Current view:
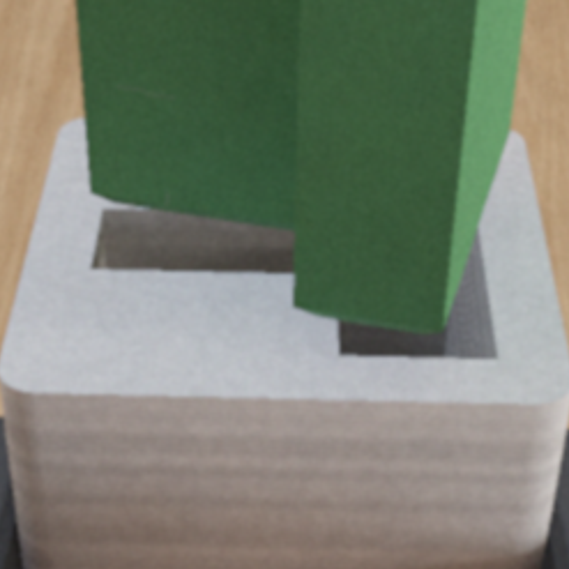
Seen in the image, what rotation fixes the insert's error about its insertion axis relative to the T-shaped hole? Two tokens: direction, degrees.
anticlockwise 14
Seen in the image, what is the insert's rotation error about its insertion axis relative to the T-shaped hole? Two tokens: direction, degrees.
clockwise 14
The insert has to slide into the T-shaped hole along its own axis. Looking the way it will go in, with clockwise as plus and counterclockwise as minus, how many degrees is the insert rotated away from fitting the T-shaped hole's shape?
+14°
